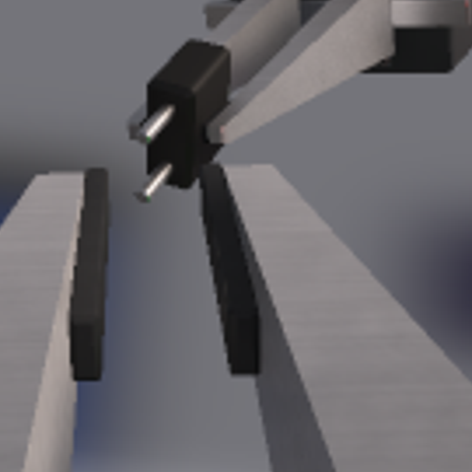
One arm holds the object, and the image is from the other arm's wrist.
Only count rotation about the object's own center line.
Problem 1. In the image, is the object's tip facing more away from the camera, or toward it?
Toward

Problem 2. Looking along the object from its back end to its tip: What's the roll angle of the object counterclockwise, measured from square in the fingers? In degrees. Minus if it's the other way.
+14.8

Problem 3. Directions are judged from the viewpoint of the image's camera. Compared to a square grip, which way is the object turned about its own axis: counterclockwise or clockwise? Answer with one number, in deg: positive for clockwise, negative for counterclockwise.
+14.8

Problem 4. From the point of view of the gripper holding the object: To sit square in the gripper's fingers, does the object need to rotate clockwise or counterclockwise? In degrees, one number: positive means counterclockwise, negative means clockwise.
-14.8

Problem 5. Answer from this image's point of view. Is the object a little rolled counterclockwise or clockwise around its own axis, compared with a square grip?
Clockwise
